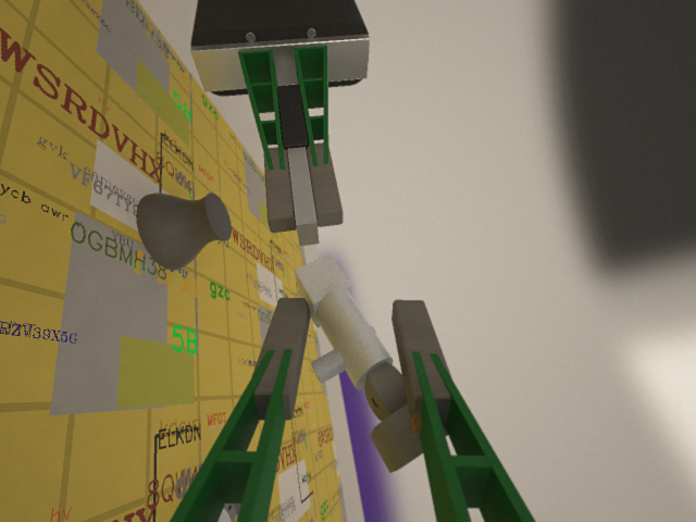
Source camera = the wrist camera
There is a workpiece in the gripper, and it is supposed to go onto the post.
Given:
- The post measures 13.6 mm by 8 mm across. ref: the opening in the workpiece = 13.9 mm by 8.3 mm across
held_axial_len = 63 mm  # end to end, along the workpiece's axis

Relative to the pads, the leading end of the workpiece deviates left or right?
left
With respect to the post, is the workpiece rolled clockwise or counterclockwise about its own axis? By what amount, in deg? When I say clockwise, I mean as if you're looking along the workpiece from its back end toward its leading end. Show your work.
Across its leading end, its midline runs from [296, 284] to [331, 267]
Matched to the post, that would run from [296, 284] to [331, 267]
So it's rolled about 0°
=> 0°
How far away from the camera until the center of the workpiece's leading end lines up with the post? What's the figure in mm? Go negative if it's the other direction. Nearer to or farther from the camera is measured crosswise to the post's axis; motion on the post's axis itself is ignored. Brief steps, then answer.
Leading end at [314, 276], post at [308, 234]
Gap along the axis ≈ 21.0 mm
Pushed straight on, it lands at [307, 229]
Its miss has a component of 5.0 px toward the camera
Scale that way ≈ 1.58 px/mm
Offset = 5.0 / 1.58 = 3.2 mm
=> 3.2
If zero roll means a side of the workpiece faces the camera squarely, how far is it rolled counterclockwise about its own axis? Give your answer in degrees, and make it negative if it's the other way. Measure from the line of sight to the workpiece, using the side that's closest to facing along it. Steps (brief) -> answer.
Across its leading end, its midline runs from [296, 284] to [331, 267]
Square to the camera, that would run from [297, 286] to [330, 266]
So it's rolled about 12° clockwise
=> -12
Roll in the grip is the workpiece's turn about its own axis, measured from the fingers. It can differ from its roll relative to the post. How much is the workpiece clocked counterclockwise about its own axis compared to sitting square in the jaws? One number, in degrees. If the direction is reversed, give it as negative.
0
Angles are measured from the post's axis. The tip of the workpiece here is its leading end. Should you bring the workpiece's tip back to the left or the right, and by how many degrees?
The right, 20°
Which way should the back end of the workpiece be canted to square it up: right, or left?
It should be canted left.
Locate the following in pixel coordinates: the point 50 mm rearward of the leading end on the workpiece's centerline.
[394, 407]
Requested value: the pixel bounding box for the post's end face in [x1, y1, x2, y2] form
[296, 222, 319, 246]
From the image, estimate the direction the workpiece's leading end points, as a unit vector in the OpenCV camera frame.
[-0.50, -0.72, 0.48]
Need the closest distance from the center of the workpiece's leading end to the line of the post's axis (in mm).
3.2 mm
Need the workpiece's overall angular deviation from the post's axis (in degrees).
20°
